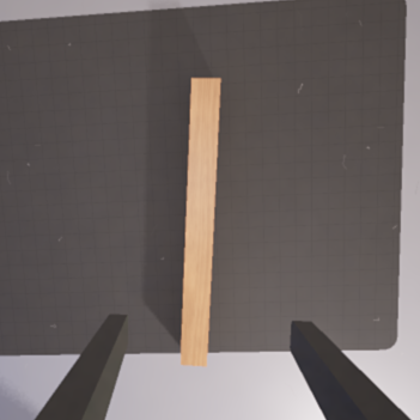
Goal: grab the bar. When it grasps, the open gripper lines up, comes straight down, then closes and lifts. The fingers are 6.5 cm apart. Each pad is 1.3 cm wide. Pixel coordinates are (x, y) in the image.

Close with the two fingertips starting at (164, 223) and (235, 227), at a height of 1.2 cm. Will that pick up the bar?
Yes.
